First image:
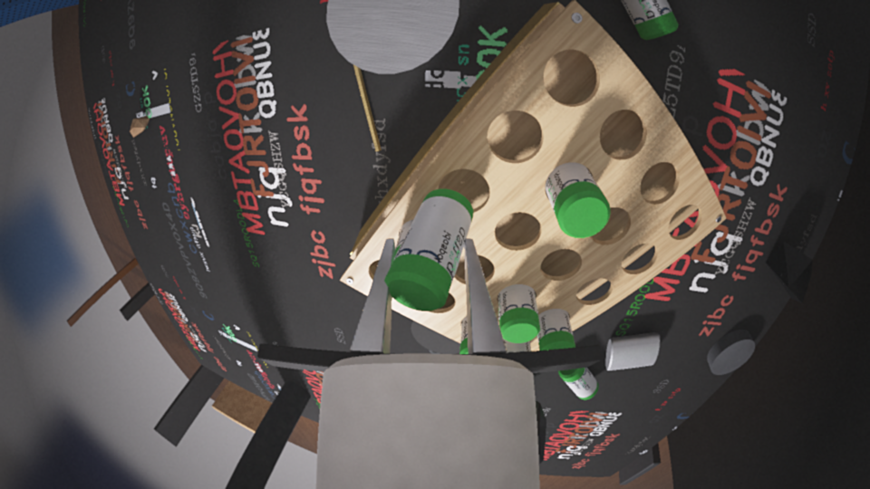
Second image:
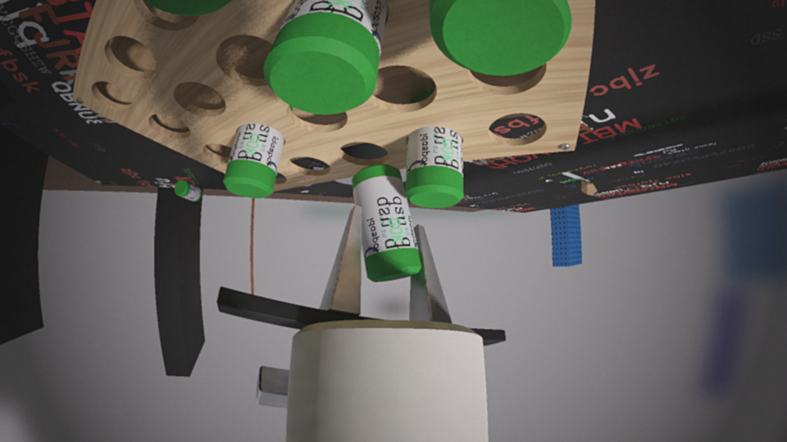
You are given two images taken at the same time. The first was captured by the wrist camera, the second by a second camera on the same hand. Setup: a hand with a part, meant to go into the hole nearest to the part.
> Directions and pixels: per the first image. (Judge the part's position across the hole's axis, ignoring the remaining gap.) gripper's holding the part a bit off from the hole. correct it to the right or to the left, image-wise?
to the right
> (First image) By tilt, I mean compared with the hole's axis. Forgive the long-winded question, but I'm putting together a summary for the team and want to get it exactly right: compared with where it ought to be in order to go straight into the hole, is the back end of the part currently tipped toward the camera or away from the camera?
Away
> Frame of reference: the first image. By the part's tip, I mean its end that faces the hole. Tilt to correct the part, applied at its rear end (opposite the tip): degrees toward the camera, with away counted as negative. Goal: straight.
10°
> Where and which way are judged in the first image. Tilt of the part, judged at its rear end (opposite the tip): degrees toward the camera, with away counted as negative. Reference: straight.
-10°
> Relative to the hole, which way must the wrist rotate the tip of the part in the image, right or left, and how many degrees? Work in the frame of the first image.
Left, 11 degrees
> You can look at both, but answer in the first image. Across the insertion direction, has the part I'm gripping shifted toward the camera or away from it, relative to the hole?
It has shifted away from the camera.
